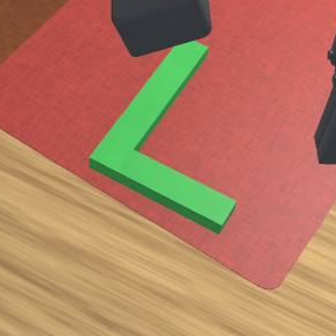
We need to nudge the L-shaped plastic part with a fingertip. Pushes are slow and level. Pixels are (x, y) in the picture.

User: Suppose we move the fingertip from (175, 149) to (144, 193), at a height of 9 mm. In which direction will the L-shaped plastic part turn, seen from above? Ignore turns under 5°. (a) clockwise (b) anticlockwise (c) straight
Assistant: a
